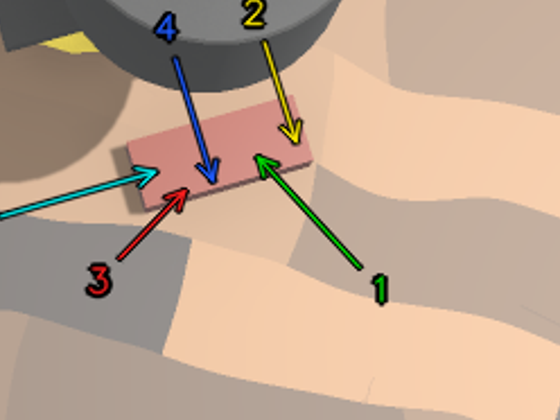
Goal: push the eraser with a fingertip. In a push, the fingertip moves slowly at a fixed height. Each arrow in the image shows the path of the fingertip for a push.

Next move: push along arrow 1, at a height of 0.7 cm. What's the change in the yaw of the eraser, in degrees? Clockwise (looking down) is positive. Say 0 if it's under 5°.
-9
